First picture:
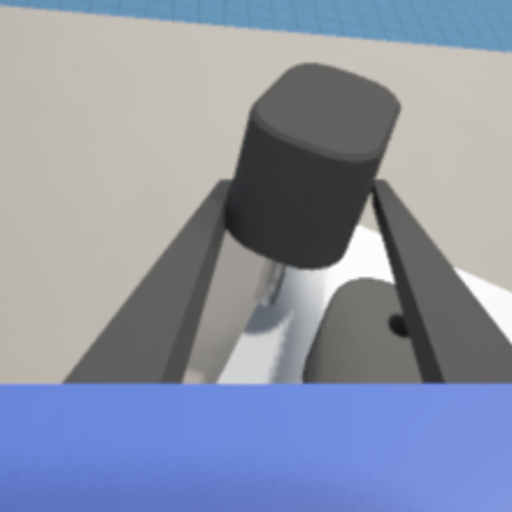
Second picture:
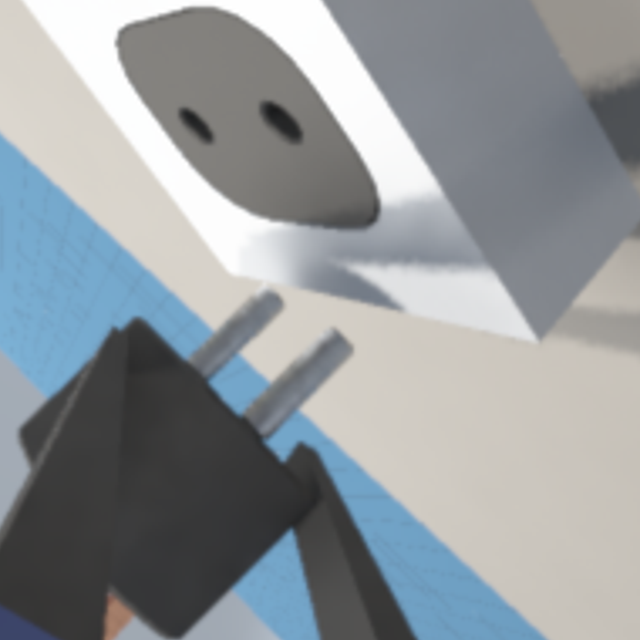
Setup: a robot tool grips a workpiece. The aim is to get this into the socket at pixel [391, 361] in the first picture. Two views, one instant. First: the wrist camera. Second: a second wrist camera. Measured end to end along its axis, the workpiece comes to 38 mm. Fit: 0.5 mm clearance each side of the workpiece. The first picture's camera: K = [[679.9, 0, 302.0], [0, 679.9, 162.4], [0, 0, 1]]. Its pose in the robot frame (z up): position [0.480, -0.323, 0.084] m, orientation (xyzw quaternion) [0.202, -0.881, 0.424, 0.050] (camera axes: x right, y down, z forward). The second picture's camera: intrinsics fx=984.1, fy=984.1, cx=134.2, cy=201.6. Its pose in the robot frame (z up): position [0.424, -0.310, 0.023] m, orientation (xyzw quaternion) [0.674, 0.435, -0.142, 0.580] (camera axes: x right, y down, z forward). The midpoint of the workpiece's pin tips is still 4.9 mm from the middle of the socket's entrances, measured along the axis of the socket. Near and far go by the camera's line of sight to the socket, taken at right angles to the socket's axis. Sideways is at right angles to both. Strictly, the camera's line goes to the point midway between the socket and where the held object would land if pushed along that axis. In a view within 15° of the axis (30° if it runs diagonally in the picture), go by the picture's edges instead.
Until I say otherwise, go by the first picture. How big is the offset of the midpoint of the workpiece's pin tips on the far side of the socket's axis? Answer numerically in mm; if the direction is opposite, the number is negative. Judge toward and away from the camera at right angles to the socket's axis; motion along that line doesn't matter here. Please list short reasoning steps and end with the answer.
The first picture: leading end at [280, 272], socket at [391, 361]
The second picture: leading end at [307, 314], socket at [235, 124]
Let g be the gap along the axis, d the offset away from the first picture's camera, and s the offset to the right in the first picture
s ≈ -27.4 mm
In the first picture it looks 1.8 mm out along the axis: 0.63 g + 0.77 d + 0.12 s = 1.8
In the second picture it looks 10.0 mm out along the axis: 0.91 g + 0.37 d - 0.17 s = 10.0
Solving: g = 4.8 mm, d = 2.7 mm
Final answer: +2.7

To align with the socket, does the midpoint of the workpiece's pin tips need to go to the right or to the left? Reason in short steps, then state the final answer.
Leading end at [280, 272], socket at [391, 361]
Gap along the axis ≈ 4.9 mm
Pushed straight in, it lands at [274, 287]
Its miss has a component of 138.2 px to the left
Scale that way ≈ 5.05 px/mm
Offset = 138.2 / 5.05 = 27.4 mm
Final answer: right

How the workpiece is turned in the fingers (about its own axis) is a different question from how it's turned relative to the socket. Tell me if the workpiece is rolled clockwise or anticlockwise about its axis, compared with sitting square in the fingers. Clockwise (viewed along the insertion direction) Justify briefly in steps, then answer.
Across its leading end, its midline runs from [270, 268] to [289, 276]
Square in the fingers, that would run from [269, 270] to [290, 274]
So it's rolled about 16° clockwise
Final answer: clockwise

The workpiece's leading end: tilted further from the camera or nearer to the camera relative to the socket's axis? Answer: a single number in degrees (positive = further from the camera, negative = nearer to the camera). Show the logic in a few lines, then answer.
Leading end at [280, 272]
30 mm back along its center line: [320, 143]
If it were straight, that would be at [321, 163]
The difference has a component of 20.0 px further from the camera
At about 3.59 px/mm, that's 20.0 / 3.59 = 5.6 mm
Its tail end leans asin(5.6 / 30) = 11° that way, so its leading end points nearer to the camera
Final answer: -11

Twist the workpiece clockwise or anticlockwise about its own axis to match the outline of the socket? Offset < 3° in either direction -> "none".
none

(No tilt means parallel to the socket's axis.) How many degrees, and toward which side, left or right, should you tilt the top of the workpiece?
5 degrees, right

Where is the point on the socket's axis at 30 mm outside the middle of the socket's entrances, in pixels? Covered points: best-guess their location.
[453, 264]

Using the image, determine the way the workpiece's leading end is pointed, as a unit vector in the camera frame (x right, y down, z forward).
[-0.25, 0.85, 0.47]

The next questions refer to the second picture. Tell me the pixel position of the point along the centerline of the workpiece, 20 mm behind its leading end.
[194, 425]

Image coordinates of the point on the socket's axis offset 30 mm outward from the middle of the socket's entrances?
[48, 302]

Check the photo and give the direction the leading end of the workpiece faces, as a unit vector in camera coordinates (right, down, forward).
[0.72, -0.68, 0.09]

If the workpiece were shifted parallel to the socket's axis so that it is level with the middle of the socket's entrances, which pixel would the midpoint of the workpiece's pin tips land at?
[332, 288]
